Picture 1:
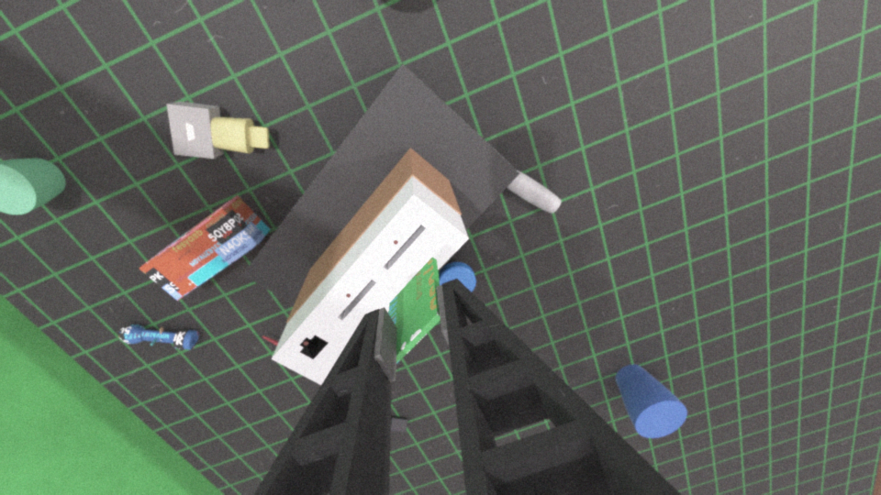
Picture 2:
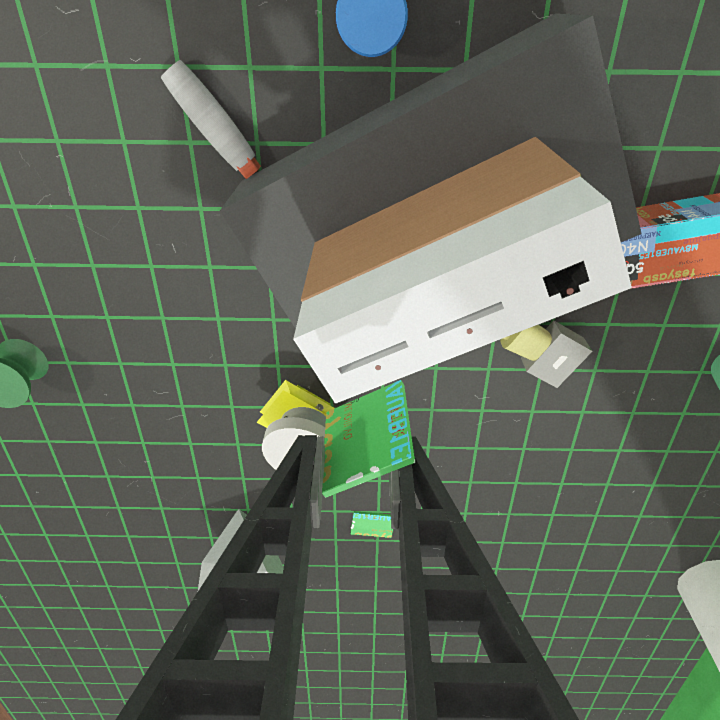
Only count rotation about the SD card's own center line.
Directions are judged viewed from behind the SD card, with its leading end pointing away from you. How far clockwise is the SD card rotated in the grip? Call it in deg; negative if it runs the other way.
-27.9

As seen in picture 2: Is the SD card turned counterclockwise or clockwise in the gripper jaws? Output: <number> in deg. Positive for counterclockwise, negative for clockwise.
27.9

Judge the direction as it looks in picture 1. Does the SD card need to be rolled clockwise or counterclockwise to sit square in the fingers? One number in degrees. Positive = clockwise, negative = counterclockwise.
27.9
